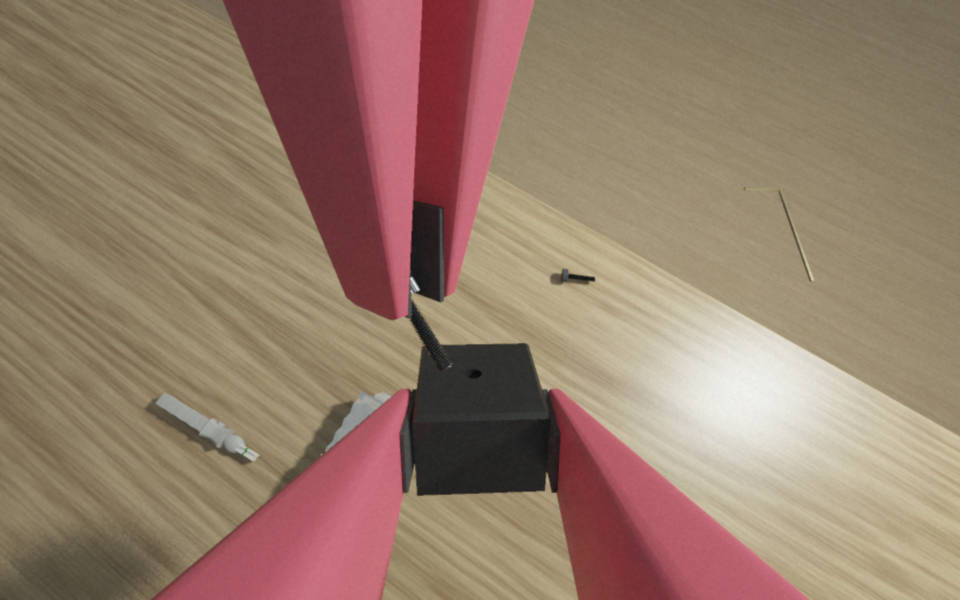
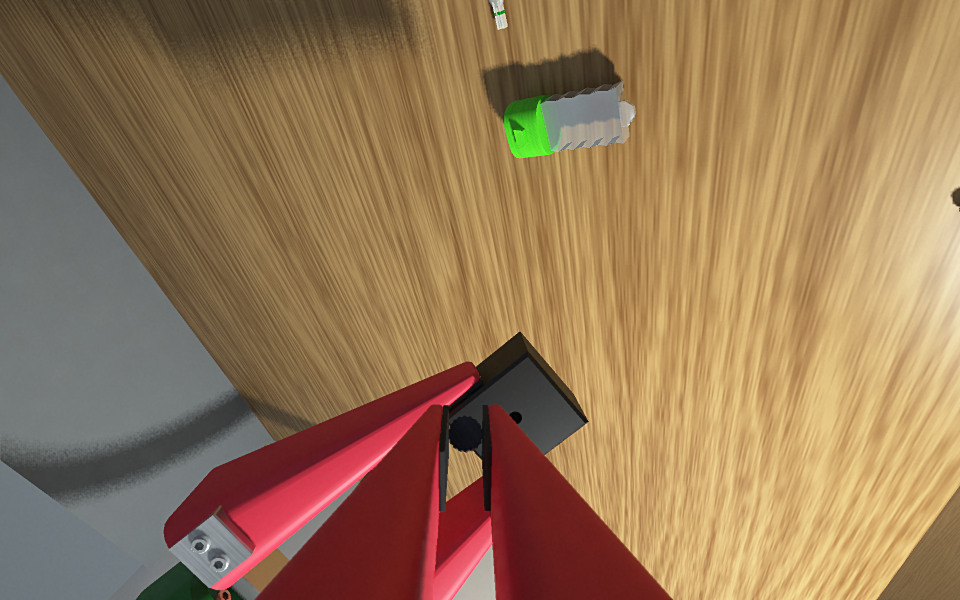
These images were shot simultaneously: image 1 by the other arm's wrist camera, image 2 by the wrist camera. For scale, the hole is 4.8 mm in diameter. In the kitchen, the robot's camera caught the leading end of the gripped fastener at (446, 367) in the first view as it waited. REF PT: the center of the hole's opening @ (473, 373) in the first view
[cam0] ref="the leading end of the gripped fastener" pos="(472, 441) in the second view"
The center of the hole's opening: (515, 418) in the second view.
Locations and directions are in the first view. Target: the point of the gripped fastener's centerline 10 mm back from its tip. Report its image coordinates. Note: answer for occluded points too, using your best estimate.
(425, 332)

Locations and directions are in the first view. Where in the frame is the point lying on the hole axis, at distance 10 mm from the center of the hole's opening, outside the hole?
(473, 342)

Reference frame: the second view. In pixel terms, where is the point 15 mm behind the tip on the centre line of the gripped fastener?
(467, 436)

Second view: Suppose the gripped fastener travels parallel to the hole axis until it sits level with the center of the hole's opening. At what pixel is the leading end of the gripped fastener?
(472, 426)

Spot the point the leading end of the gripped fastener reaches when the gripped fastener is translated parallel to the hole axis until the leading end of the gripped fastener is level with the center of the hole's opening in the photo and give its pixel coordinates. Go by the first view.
(446, 402)

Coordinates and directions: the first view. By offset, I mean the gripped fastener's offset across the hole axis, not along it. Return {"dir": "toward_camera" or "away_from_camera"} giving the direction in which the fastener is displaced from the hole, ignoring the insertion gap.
{"dir": "toward_camera"}

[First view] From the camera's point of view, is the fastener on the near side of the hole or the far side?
The near side.

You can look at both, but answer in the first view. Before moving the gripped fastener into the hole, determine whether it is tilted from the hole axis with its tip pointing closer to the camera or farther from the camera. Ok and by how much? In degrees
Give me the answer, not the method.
18.7 deg closer

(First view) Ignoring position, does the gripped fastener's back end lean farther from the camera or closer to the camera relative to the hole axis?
farther

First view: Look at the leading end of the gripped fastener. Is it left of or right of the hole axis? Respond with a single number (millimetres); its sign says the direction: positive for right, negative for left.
-7.1

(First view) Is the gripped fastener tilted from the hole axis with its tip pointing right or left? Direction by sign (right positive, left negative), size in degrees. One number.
29.7

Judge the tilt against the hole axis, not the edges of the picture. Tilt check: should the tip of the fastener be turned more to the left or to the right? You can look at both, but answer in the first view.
left

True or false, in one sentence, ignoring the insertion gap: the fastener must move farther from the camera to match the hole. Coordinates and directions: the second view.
False, it must not move farther from the camera.

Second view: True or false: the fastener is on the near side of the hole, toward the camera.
False
